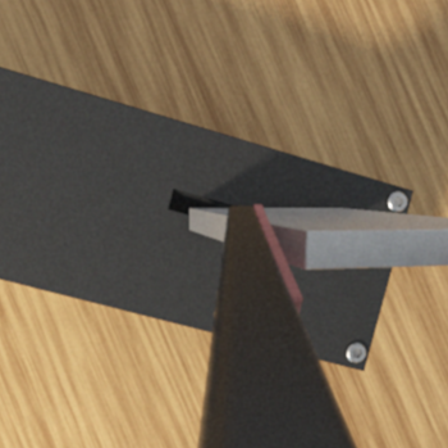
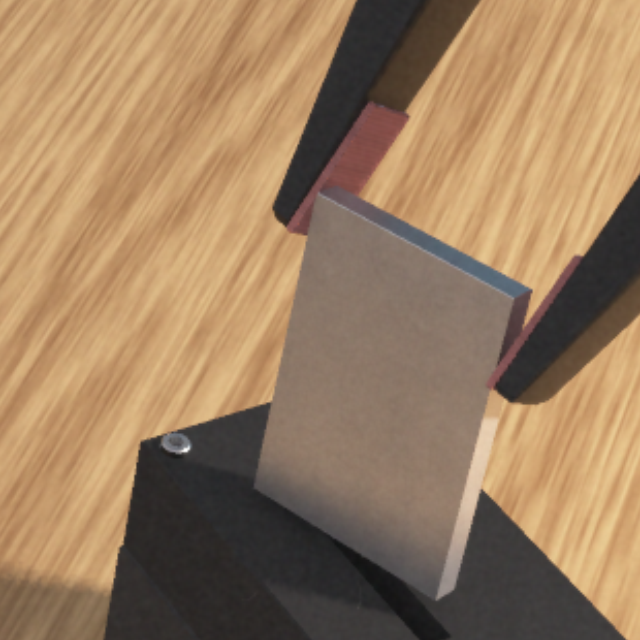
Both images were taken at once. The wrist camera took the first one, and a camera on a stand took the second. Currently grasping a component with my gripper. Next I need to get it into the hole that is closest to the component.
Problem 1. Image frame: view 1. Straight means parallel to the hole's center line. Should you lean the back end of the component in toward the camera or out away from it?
toward
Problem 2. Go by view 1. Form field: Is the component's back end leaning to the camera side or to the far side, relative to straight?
The back end leans 3° to the far side.
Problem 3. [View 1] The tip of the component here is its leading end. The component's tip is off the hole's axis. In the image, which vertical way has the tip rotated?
Up
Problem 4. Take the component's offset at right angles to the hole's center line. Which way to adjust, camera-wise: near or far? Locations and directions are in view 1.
Near.
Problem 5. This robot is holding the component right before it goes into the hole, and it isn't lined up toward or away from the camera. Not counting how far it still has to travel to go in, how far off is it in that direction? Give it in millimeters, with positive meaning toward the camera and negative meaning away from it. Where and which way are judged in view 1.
-6 mm
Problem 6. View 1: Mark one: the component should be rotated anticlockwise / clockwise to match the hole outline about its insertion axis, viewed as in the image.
clockwise
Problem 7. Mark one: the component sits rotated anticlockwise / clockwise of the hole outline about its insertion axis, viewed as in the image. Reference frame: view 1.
anticlockwise
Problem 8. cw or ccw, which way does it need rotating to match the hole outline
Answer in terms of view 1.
cw
